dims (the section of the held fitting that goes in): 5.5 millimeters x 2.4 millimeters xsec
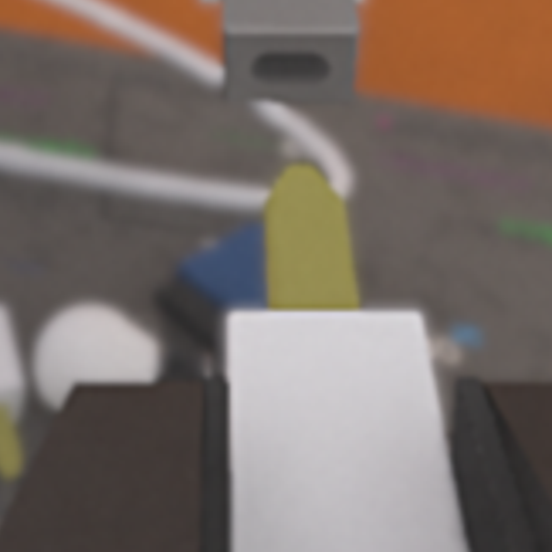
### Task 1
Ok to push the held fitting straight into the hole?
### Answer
Yes. It's lined up and straight, so push it straight in.
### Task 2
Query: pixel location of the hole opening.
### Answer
[290, 69]
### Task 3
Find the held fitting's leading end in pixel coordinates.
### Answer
[300, 170]
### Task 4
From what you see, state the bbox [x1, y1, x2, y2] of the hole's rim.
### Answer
[251, 52, 329, 85]
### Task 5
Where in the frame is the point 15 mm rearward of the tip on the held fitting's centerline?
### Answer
[317, 349]
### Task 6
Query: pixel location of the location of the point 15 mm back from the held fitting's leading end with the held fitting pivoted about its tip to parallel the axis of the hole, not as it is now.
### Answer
[318, 349]
